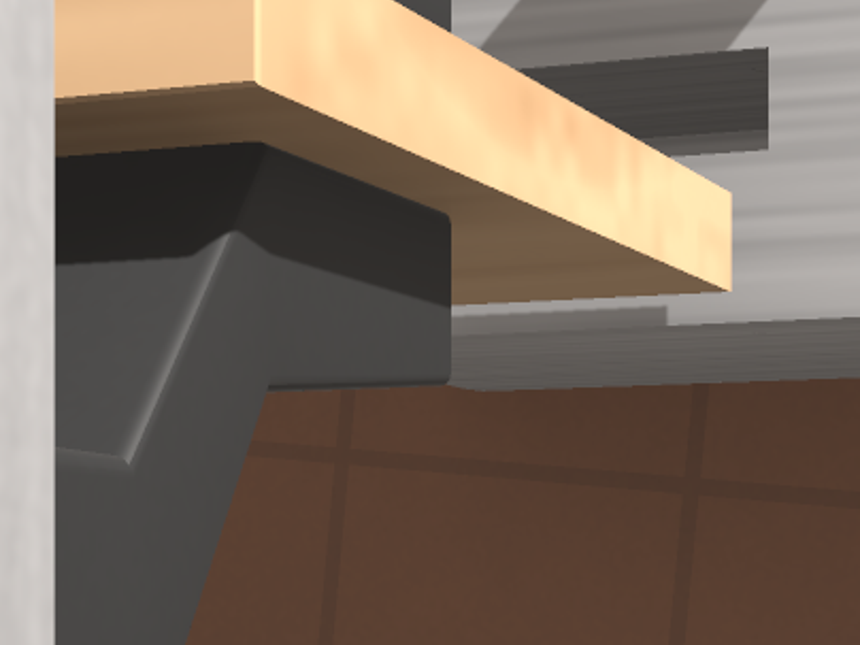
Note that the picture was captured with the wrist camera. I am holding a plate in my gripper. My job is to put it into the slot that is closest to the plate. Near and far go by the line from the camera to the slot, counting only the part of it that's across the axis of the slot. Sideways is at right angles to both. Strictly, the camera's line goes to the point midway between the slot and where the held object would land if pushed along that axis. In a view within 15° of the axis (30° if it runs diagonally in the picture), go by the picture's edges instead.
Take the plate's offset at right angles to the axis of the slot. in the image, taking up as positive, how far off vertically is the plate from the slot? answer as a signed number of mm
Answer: -9 mm

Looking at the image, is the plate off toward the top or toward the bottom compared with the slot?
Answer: It's off toward the bottom of the image.
